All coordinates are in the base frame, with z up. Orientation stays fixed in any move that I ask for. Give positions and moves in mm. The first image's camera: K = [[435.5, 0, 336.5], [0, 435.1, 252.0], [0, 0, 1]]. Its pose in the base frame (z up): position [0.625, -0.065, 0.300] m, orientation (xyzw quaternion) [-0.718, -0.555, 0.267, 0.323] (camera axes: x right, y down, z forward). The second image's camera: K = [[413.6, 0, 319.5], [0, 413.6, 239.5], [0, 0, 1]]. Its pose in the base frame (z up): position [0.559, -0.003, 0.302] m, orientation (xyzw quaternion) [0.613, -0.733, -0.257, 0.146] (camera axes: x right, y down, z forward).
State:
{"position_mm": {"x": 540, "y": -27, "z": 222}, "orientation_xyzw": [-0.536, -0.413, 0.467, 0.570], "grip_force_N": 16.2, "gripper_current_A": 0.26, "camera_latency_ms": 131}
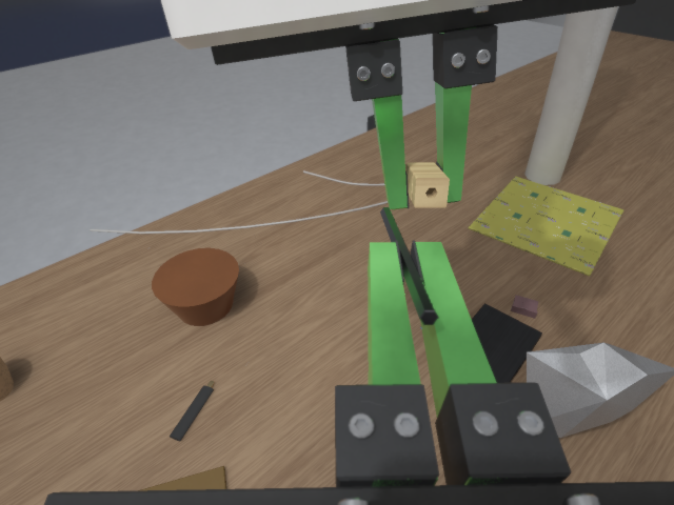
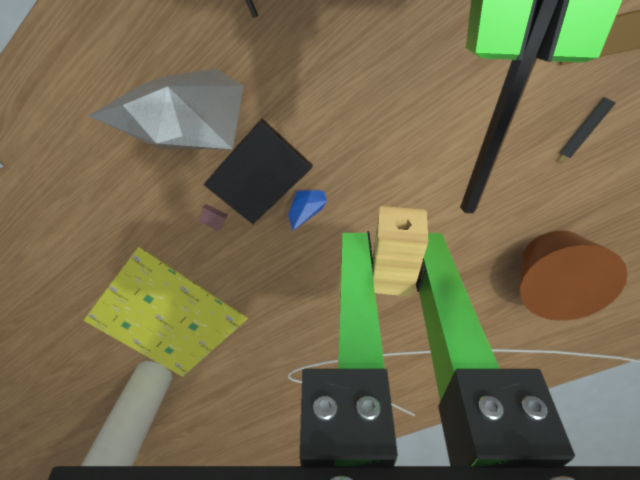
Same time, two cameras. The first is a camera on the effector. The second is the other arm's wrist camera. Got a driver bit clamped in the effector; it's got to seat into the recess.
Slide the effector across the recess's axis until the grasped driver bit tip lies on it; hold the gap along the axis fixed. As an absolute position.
{"x": 542, "y": -11, "z": 228}
